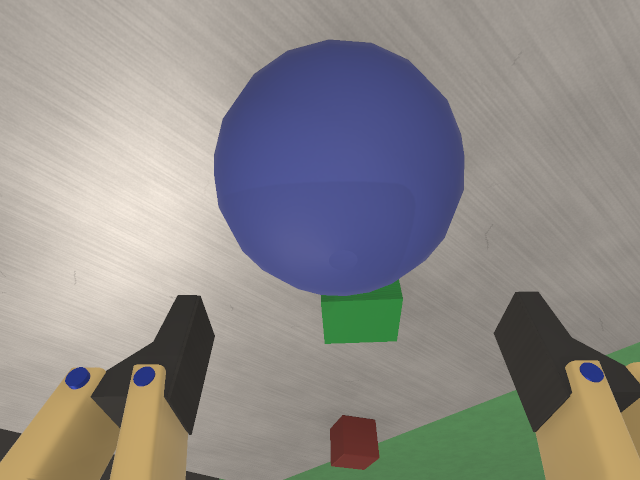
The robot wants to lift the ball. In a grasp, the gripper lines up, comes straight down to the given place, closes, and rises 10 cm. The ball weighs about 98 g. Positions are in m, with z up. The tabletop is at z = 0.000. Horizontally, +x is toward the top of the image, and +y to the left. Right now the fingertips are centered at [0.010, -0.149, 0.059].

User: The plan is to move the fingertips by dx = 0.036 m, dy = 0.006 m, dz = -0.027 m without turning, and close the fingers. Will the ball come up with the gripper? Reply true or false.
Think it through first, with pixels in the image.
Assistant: Open fingertips: [181, 162] and [488, 158]
Their height above the table: 0.032 m
Way in: clear.
The fingers overlap it by 0.036 m from their tips.
Width at the pads: 0.067 m
Once gripped, the pads press on it head-on.
Weight: about 98 g
Center of mass: [337, 174], 0.004 m horizontally from the middle of where it's gripped
The pads can hold that.
Answer: true

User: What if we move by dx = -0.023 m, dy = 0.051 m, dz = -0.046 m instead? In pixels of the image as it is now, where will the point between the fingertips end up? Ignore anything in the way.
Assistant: [224, 258]

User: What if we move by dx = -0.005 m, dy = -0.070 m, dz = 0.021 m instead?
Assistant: [625, 390]

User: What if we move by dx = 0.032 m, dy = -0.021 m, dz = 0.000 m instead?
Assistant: [451, 235]

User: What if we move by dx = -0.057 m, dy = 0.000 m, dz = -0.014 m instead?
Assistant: [344, 369]

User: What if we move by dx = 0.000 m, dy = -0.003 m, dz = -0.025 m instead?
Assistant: [358, 254]

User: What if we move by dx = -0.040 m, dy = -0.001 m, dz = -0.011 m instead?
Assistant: [349, 353]

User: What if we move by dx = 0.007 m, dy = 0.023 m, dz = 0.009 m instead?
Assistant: [273, 325]
